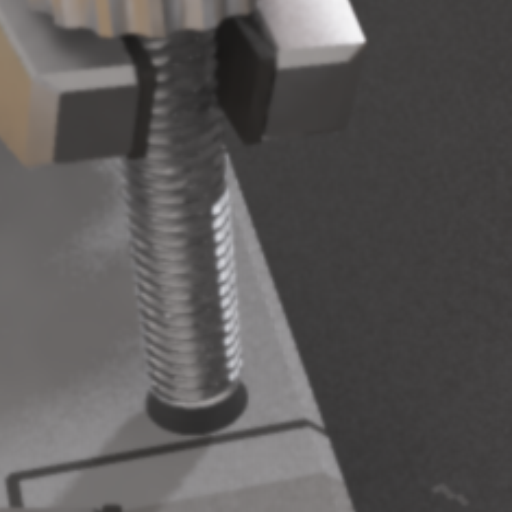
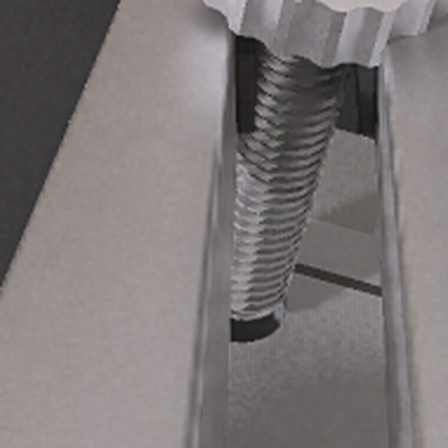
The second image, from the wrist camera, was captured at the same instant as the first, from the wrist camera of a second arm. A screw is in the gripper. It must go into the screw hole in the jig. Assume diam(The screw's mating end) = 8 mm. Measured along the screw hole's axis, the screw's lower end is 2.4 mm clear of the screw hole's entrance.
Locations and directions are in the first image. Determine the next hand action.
It's lined up and straight, so guide it straight in.
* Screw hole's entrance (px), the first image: [196, 399]
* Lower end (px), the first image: [194, 377]
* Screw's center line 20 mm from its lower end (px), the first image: [174, 174]
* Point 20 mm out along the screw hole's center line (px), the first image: [176, 201]
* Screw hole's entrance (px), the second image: [238, 300]
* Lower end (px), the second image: [242, 283]
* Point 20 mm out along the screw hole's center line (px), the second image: [277, 149]
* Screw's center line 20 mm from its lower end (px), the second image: [281, 129]
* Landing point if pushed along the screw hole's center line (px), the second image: [237, 300]
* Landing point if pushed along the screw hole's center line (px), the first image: [197, 399]

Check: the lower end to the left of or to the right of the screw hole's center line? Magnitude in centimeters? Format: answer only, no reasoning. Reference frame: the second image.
0.01 cm left
